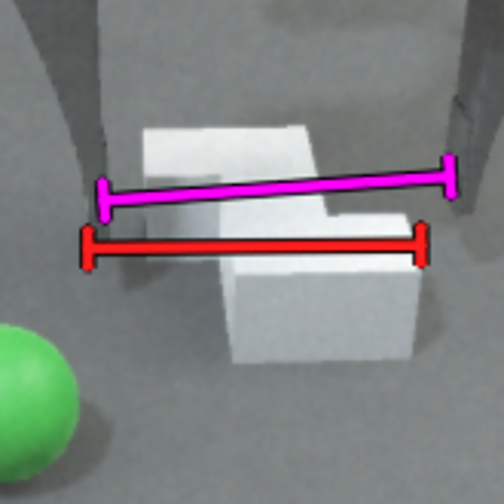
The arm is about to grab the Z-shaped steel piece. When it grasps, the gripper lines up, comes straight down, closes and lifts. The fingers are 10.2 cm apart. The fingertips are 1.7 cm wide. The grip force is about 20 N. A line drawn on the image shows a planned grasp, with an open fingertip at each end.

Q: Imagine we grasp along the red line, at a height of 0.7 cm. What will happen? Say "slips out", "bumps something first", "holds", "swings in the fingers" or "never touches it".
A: holds
